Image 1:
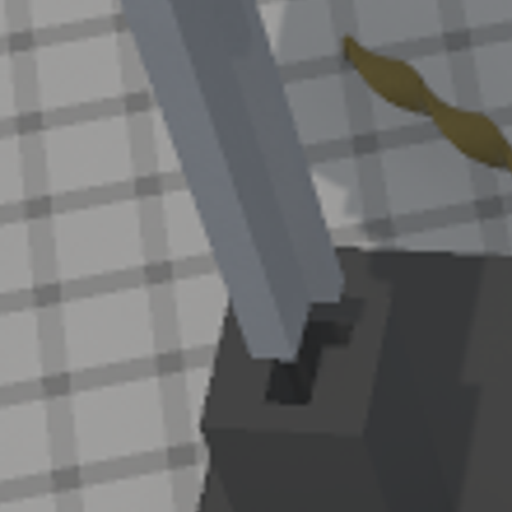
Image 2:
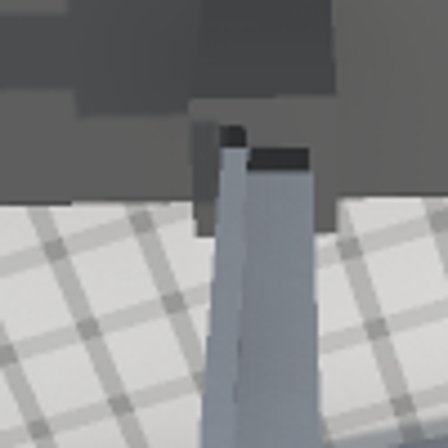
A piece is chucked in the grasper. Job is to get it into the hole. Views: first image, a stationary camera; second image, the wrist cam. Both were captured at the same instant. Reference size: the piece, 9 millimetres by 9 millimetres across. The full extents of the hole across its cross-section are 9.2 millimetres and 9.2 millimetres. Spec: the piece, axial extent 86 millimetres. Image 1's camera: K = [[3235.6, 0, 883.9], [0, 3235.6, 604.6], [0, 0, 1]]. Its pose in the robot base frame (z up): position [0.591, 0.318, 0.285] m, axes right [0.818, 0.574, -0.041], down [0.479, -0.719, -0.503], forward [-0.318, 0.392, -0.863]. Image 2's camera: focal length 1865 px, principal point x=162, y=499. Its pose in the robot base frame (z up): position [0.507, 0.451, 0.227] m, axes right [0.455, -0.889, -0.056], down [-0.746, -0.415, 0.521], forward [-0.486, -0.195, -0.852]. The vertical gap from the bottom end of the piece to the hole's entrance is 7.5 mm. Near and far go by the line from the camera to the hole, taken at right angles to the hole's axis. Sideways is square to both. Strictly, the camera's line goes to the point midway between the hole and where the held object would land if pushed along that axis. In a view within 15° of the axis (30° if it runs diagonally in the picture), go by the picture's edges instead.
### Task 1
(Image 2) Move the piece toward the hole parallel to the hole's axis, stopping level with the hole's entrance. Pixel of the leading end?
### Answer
x=267, y=162

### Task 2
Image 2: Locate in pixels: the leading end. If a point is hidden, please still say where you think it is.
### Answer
x=266, y=190

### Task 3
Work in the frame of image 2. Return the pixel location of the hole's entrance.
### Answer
x=264, y=168

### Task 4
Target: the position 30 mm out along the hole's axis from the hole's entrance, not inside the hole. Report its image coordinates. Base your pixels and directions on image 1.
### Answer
x=224, y=156

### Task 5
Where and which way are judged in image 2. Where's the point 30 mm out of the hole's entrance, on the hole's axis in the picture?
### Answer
x=261, y=291

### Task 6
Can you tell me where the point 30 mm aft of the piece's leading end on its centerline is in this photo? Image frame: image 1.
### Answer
x=209, y=102

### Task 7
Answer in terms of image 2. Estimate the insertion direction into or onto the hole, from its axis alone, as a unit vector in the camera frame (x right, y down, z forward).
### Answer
[0.06, -0.52, 0.85]

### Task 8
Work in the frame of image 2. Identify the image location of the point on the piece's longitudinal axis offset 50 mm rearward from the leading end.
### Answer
x=261, y=437

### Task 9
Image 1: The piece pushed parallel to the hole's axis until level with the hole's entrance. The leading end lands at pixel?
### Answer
x=301, y=365

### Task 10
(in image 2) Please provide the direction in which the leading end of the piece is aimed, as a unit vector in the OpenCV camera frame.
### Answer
[0.06, -0.52, 0.85]

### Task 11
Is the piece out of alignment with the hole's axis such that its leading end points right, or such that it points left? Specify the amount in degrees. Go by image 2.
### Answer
0°

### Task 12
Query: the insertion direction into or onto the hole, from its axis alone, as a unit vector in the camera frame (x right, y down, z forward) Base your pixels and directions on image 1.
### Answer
[0.04, 0.50, 0.86]

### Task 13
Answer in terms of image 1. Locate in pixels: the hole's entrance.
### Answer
x=295, y=362

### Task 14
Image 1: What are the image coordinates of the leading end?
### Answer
x=284, y=317
